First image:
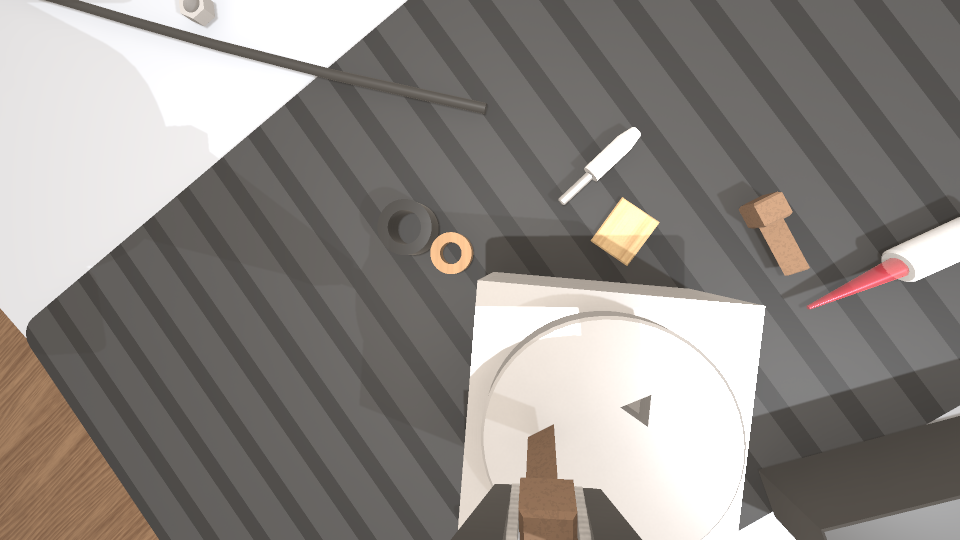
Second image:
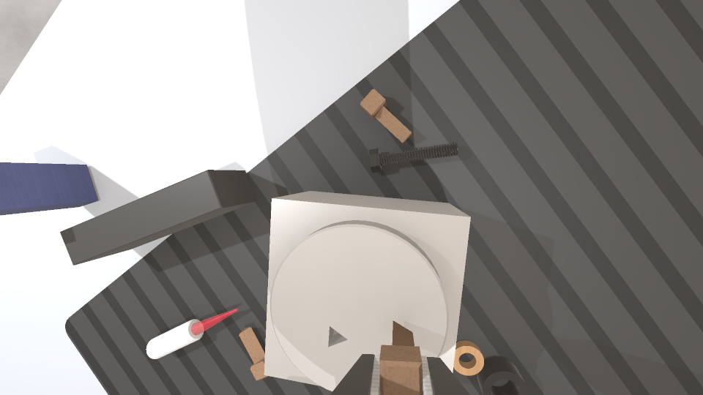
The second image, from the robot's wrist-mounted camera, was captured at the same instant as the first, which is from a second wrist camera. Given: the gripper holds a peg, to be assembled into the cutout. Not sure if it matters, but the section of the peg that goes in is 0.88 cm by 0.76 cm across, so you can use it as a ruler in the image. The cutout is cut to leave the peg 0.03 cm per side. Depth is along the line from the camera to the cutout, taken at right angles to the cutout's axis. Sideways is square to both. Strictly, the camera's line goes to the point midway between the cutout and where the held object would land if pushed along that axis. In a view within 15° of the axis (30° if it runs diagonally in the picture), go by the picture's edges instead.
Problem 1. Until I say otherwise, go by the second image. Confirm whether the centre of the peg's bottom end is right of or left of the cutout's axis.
Right
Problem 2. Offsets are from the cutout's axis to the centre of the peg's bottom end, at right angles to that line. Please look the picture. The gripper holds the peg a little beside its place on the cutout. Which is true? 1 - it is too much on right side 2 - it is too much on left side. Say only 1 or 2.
1
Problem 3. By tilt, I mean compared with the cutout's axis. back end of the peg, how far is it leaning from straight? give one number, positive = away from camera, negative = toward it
-7.7°
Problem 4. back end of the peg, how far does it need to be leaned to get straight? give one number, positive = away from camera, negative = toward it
+7.7°
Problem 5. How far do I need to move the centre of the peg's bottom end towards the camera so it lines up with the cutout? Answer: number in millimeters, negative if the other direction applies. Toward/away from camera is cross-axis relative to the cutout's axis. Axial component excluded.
-13.2
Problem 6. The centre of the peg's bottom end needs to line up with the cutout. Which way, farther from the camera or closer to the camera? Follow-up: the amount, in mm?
13.2 mm farther
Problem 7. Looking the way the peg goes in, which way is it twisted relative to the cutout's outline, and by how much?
Counterclockwise, 6.7°
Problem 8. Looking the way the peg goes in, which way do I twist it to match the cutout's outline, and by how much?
Clockwise, 6.7°
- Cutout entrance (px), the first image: (639, 409)
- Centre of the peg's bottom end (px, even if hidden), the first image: (545, 436)
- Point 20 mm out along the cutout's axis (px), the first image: (663, 443)
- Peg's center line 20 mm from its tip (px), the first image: (546, 486)
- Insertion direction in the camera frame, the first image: [0.11, -0.05, 0.99]
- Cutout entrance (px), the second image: (335, 337)
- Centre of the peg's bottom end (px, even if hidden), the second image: (399, 331)
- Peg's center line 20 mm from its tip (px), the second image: (400, 357)
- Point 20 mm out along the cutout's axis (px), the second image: (322, 370)
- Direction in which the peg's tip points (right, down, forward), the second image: [0.14, 0.05, 0.99]
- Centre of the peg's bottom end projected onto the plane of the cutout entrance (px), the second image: (399, 325)
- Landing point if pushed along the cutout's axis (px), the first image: (544, 430)
